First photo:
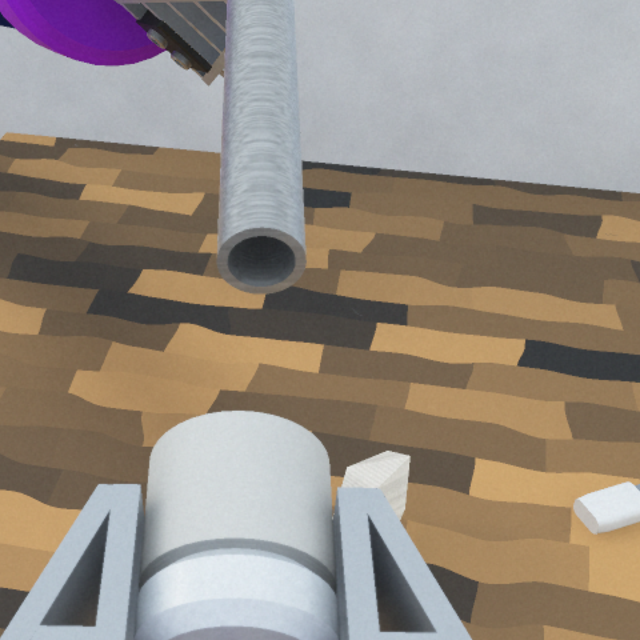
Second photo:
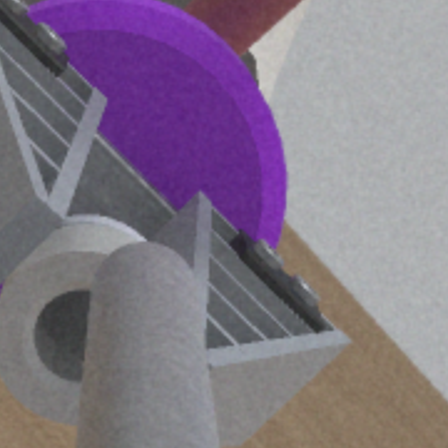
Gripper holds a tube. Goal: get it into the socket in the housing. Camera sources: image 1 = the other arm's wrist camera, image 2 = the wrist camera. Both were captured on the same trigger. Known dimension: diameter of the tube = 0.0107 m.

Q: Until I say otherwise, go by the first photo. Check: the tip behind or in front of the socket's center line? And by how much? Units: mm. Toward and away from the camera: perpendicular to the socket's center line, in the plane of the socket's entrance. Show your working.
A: The first photo: tip at [261, 262], socket at [239, 467]
The second photo: tip at [143, 293], socket at [81, 339]
Let g be the gap along the axis, d the offset away from the first photo's camera, and s the offset to the right in the first photo
s ≈ 2.4 mm
In the first photo it looks 24.4 mm out along the axis: 0.81 g - 0.59 d + 0.01 s = 24.4
In the second photo it looks -5.3 mm out along the axis: 0.25 g + 0.75 d - 0.61 s = -5.3
Solving: g = 21.2 mm, d = -12.2 mm
=> 12.2 mm in front
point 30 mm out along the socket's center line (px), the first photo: [242, 285]
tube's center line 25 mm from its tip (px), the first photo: [261, 136]
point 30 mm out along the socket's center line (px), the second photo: [72, 415]
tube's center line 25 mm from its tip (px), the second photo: [145, 356]
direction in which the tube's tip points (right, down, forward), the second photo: [0.03, -0.22, 0.97]
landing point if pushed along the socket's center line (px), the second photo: [143, 250]
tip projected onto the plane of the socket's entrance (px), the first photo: [261, 399]
